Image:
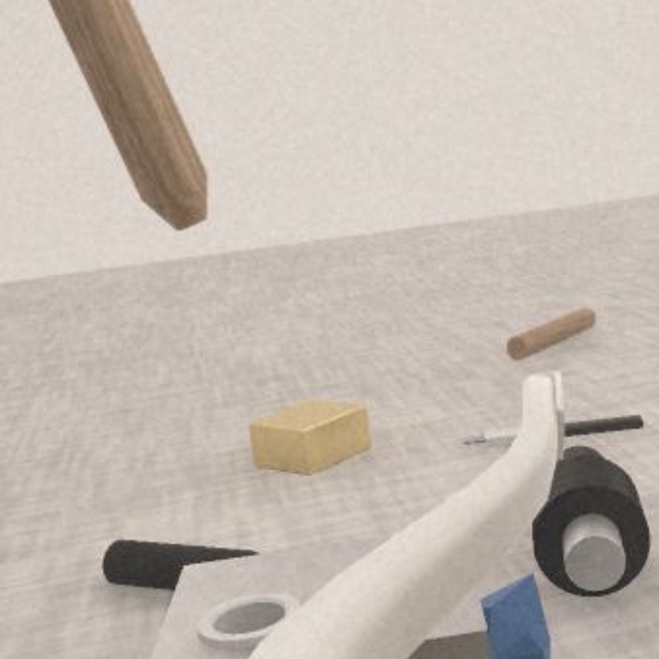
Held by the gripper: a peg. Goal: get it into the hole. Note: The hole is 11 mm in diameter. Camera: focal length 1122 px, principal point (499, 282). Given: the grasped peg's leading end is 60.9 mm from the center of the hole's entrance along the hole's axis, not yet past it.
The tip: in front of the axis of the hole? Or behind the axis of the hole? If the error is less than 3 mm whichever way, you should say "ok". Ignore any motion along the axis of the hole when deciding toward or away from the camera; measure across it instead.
ok
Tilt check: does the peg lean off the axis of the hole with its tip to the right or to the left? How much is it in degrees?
Right, 16 degrees
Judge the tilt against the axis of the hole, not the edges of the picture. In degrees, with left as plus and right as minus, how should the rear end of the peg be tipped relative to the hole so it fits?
-16°
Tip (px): (192, 224)
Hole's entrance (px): (249, 615)
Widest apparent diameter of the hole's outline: 73 px
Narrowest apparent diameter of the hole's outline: 30 px
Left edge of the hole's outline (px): (213, 623)
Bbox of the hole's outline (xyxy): [213, 599, 285, 632]
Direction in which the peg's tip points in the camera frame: [0.36, 0.91, 0.22]
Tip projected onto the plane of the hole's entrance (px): (250, 615)
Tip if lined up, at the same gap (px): (191, 225)
